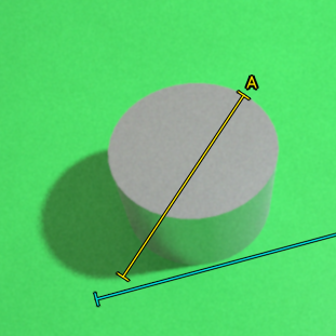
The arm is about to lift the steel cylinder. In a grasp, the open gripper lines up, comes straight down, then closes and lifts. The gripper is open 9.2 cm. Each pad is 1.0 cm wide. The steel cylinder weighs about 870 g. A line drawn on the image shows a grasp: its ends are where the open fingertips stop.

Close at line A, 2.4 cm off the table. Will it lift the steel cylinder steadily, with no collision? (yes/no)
yes
